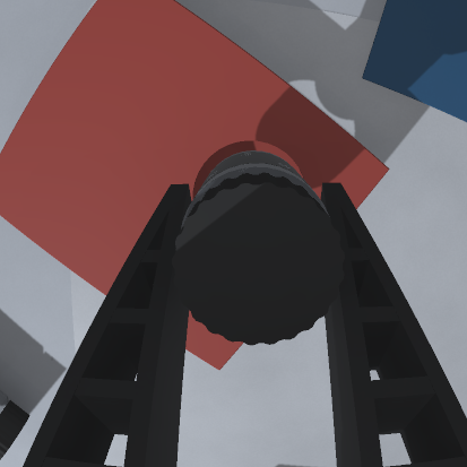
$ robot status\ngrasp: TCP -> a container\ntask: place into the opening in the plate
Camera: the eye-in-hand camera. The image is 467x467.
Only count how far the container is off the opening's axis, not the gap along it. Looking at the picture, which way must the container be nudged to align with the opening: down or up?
Down
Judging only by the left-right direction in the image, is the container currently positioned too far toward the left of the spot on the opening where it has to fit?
No
